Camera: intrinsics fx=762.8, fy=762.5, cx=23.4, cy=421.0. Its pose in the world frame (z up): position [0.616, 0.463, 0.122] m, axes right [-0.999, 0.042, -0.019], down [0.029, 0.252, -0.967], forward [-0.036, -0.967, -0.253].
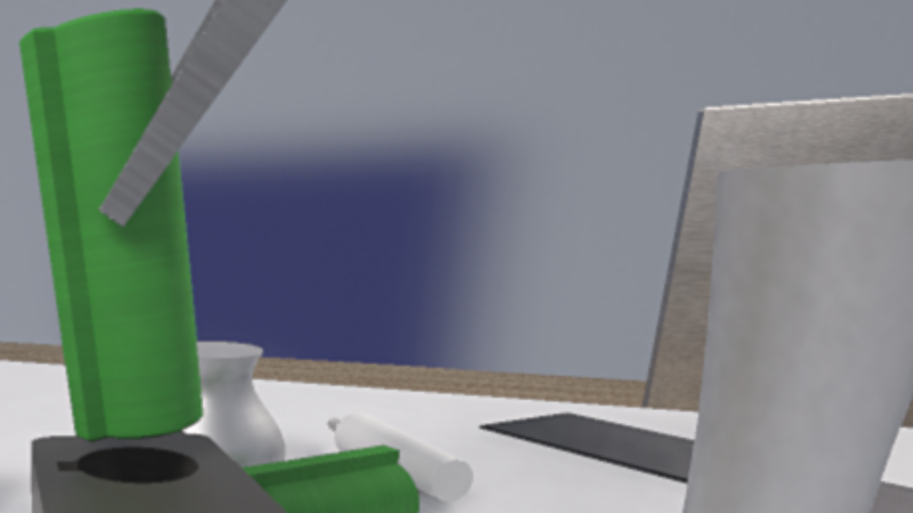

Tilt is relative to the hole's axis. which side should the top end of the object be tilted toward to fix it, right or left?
right
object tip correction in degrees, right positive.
-8
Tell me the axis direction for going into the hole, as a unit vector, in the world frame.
[0.00, 0.00, -1.00]
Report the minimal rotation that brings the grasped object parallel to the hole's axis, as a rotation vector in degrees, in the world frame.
[0, -8, 0]
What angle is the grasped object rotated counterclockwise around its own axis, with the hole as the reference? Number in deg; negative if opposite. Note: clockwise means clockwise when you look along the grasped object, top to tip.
22
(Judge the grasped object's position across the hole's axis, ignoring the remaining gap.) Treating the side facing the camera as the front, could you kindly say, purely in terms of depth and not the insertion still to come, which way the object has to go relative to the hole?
Toward the front
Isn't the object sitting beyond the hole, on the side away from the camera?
Yes
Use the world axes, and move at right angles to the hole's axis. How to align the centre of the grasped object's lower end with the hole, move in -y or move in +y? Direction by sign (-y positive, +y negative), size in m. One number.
-0.0142
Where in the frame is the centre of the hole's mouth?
(136, 463)
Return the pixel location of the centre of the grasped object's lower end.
(147, 423)
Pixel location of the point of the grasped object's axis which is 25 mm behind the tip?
(136, 333)
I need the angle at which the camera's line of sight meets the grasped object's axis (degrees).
74
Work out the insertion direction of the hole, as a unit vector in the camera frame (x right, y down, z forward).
[0.02, 0.97, 0.25]
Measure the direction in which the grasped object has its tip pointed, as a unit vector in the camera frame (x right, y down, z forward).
[0.15, 0.96, 0.25]
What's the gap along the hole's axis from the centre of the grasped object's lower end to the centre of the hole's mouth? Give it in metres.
0.0069 m
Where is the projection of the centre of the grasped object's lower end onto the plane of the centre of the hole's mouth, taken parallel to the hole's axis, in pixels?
(146, 447)
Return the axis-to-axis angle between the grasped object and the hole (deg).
8
